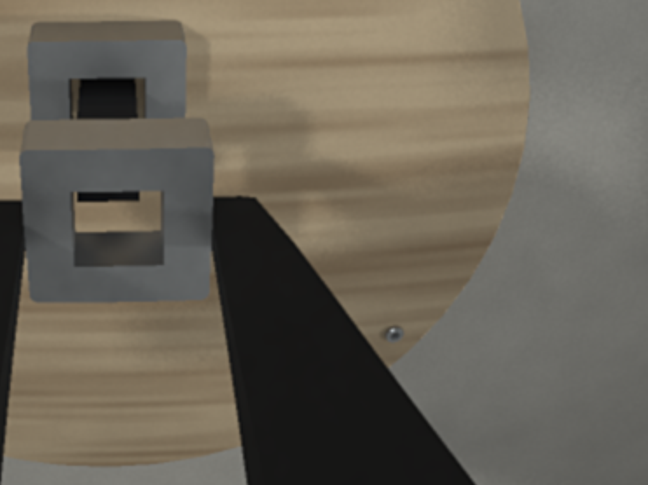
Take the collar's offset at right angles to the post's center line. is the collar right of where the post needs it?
yes
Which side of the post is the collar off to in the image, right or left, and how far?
Right, 1.4 mm
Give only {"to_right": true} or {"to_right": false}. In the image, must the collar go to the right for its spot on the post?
{"to_right": false}
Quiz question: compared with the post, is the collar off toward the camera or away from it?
Away from it
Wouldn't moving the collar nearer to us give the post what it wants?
Yes
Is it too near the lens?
No
